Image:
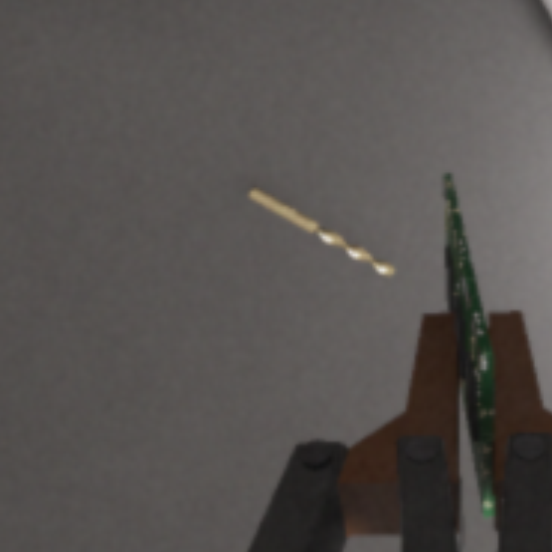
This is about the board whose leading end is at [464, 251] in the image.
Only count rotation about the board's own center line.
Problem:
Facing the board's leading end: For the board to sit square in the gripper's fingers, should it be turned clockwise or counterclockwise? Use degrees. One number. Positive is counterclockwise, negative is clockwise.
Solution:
-7
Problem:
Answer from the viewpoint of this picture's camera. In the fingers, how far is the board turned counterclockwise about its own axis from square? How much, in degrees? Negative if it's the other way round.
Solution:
7
